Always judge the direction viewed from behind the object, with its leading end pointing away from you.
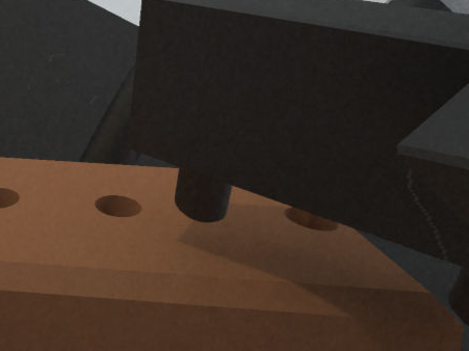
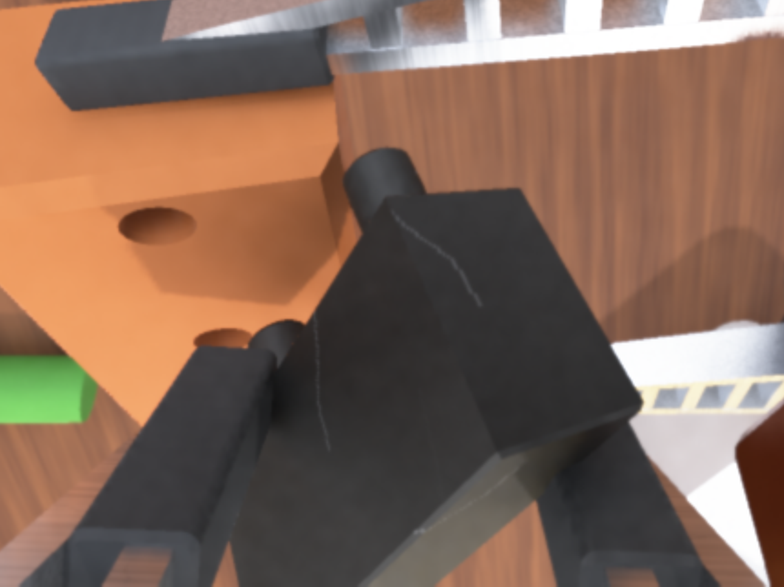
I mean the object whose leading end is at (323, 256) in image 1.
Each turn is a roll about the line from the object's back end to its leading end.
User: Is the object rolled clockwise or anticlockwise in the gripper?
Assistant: Clockwise
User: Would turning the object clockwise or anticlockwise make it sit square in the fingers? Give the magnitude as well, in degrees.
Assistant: Anticlockwise, 23 degrees
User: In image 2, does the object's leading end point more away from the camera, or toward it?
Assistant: Away
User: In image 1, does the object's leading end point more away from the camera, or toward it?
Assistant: Away
